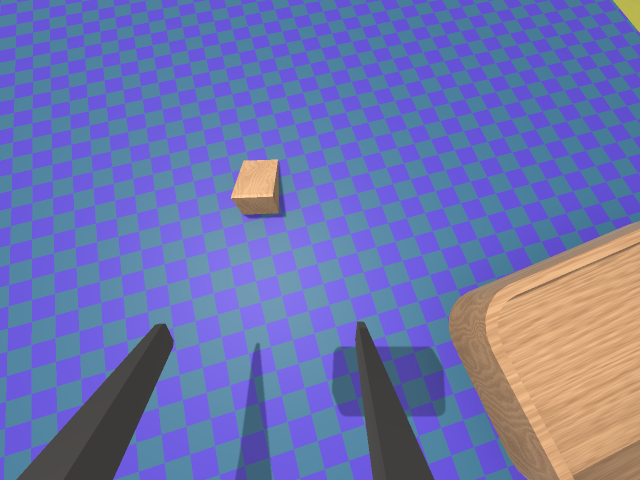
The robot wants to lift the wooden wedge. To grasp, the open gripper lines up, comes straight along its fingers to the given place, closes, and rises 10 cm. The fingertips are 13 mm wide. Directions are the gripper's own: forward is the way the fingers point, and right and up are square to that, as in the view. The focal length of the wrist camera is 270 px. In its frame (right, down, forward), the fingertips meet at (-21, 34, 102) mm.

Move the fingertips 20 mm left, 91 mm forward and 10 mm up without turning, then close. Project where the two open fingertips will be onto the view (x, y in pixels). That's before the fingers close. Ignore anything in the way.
(197, 202) and (308, 201)

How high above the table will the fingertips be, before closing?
36 mm

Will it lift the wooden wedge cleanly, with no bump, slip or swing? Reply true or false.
false

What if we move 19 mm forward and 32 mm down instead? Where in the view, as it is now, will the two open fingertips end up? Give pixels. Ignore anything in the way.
(206, 341) and (346, 339)
